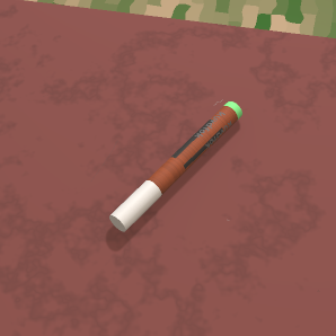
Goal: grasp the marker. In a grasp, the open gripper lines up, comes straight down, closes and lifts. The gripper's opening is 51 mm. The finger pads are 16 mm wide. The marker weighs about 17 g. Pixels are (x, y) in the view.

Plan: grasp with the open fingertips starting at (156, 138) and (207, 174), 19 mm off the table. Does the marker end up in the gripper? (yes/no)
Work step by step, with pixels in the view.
Way in: clear.
Between the pads: nothing. They close 3 mm short of it.
Answer: no
